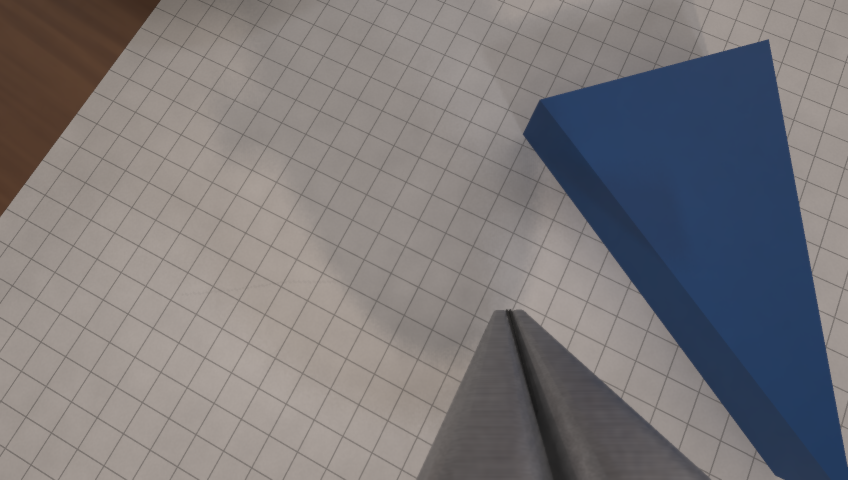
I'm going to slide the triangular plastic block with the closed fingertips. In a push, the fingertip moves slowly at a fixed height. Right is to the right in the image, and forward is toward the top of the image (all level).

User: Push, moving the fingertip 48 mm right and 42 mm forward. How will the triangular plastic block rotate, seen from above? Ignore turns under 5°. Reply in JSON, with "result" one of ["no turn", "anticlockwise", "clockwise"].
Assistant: {"result": "clockwise"}
